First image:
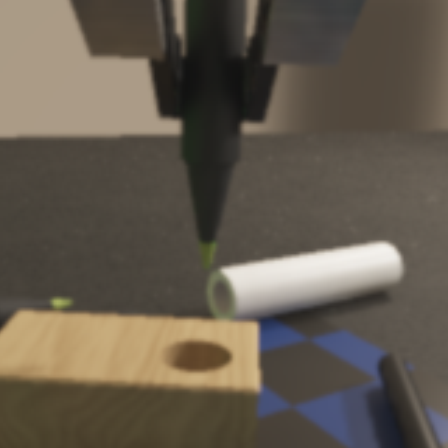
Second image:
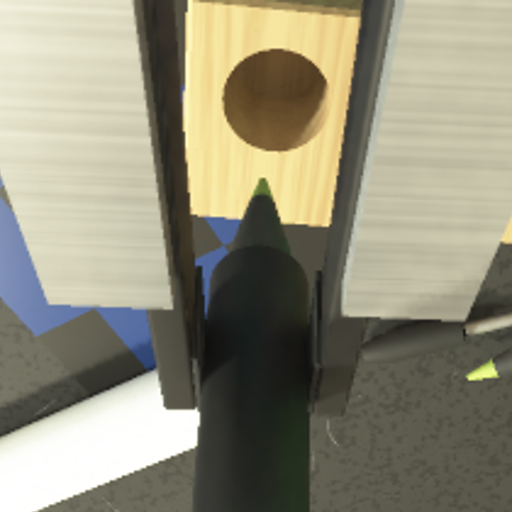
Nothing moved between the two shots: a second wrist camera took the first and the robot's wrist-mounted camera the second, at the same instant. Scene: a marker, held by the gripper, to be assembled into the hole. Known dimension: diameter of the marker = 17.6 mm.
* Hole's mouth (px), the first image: (196, 355)
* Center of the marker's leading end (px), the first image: (206, 267)
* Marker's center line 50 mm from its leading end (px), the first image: (212, 100)
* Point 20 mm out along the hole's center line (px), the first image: (197, 295)
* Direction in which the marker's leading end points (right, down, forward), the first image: [-0.04, 0.97, 0.25]
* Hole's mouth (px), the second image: (276, 102)
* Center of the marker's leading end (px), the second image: (262, 181)
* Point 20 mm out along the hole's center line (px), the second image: (275, 154)
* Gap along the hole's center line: 28.8 mm
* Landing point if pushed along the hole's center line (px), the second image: (265, 103)
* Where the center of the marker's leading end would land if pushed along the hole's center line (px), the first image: (203, 354)
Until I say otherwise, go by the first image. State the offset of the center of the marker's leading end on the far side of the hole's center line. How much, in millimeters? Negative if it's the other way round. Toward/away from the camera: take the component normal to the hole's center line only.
+0.5
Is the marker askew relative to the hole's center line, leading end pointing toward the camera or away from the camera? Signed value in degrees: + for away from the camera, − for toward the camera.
0
